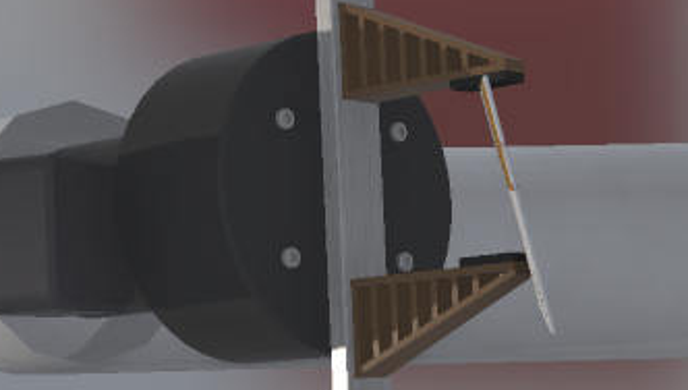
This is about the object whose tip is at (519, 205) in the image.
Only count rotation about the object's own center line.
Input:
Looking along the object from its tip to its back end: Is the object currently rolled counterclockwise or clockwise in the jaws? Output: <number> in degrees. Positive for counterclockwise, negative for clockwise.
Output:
+12
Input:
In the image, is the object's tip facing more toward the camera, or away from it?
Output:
Toward
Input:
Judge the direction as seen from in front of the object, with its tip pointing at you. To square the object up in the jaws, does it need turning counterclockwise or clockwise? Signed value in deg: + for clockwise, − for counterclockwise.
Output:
+12
